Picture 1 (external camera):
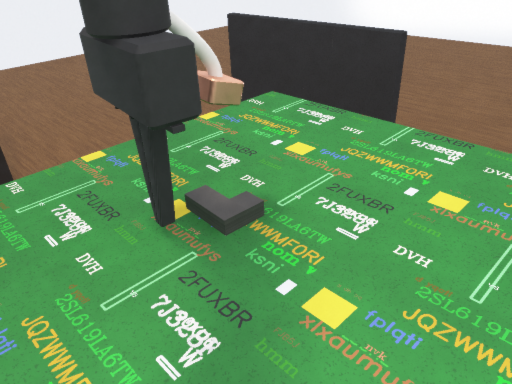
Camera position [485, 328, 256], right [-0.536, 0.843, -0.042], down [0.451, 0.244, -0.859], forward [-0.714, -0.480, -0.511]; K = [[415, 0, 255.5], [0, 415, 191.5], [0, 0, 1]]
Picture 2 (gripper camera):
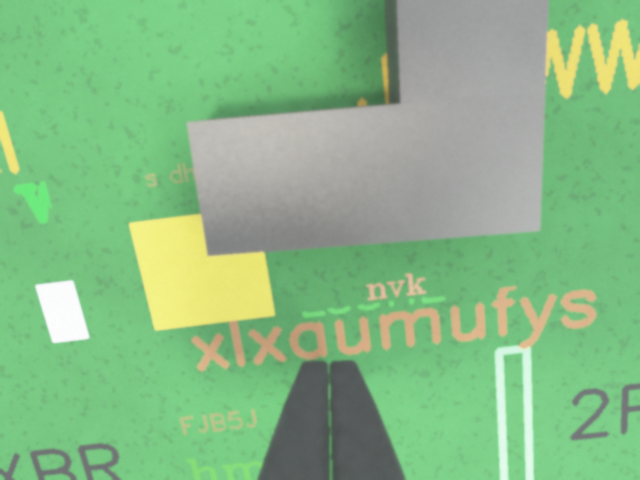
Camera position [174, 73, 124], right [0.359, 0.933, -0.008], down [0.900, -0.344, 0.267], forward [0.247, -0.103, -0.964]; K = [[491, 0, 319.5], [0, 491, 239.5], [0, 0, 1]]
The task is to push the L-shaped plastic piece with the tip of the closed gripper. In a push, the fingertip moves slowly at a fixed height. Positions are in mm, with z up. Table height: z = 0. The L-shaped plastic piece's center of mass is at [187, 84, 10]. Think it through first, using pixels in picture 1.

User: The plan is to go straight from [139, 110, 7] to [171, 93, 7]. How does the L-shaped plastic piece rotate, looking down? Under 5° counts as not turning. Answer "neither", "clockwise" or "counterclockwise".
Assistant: Center of mass: [223, 208]
Path: [266, 196] to [238, 205]
The line of the push goes through the center of mass.
That leaves almost no lever to turn it.
Answer: neither
